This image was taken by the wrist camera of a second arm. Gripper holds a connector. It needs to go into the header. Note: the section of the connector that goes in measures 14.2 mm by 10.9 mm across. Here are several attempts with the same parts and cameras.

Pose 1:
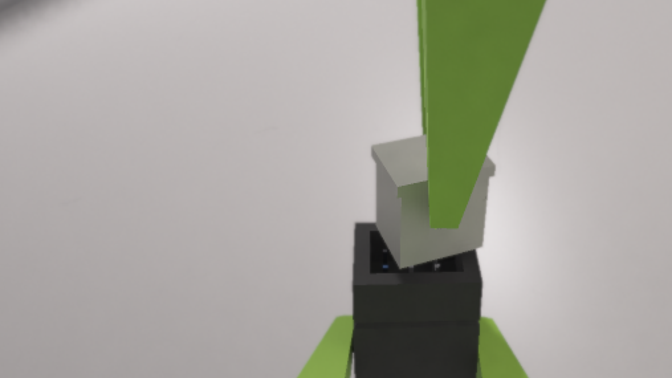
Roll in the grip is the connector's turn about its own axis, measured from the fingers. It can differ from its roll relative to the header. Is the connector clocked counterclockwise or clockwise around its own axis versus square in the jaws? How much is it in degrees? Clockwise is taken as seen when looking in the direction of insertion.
19° counterclockwise
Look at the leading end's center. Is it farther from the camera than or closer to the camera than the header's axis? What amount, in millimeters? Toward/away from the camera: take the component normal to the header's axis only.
0.2 mm farther
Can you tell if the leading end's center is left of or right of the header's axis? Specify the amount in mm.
2.1 mm right
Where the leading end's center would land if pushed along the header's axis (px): [428, 250]

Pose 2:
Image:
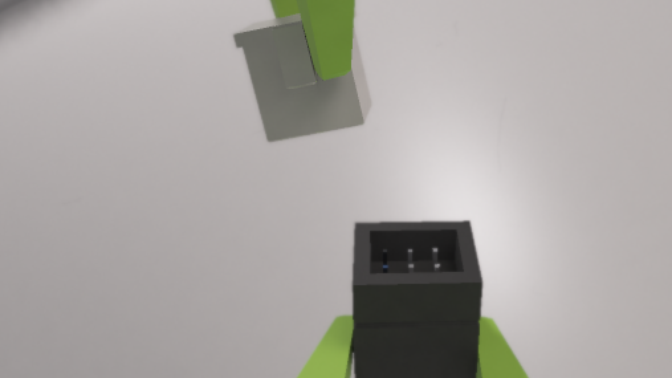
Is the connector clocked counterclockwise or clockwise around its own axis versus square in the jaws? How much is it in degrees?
25° clockwise
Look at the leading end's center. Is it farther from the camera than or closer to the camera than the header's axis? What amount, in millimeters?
0.0 mm
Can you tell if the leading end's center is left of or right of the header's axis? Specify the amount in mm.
14.2 mm left
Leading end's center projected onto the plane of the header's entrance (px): [327, 252]

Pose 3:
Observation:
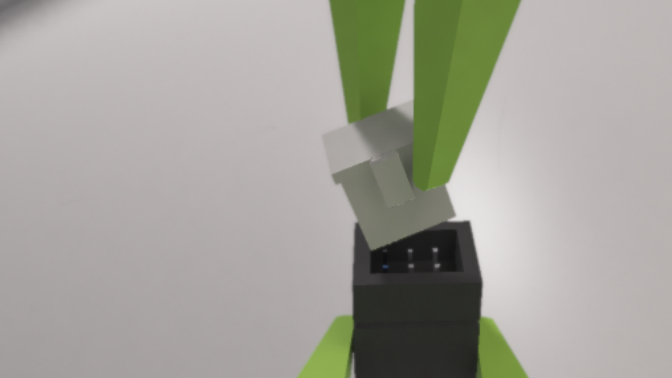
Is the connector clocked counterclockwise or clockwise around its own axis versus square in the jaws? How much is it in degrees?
24° clockwise
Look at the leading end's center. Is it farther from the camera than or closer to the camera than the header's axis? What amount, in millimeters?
0.7 mm farther
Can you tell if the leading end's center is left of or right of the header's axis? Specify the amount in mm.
1.4 mm left
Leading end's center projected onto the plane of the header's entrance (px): [406, 248]

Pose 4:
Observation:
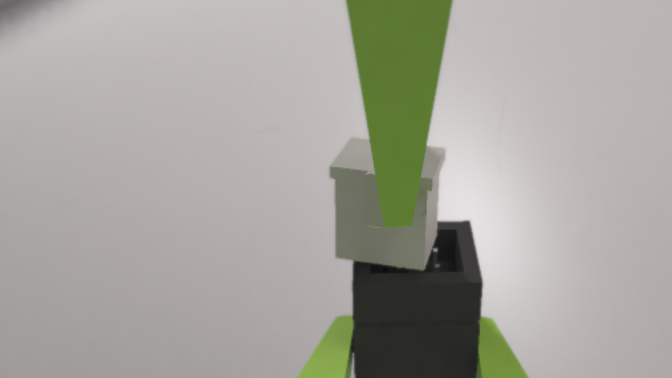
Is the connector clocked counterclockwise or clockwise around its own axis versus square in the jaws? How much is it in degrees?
15° clockwise
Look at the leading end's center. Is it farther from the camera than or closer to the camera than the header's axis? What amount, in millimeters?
0.6 mm closer
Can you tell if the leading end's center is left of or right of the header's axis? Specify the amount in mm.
4.5 mm left
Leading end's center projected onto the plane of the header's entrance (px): [387, 252]

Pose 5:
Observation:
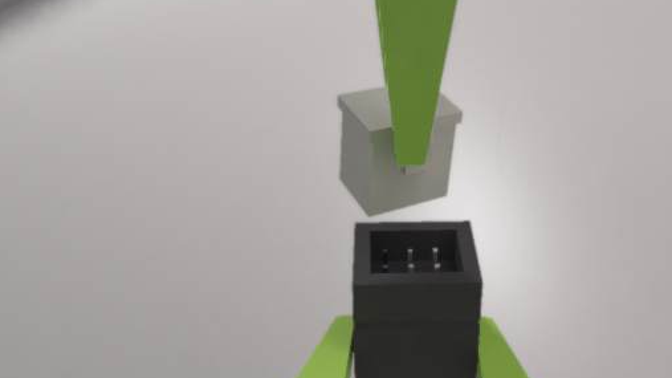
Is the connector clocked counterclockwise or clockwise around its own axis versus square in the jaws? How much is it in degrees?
23° counterclockwise
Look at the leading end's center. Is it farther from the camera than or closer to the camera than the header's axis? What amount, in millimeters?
4.4 mm farther
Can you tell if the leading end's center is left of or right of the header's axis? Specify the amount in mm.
3.8 mm left
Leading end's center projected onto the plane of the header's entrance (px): [392, 234]
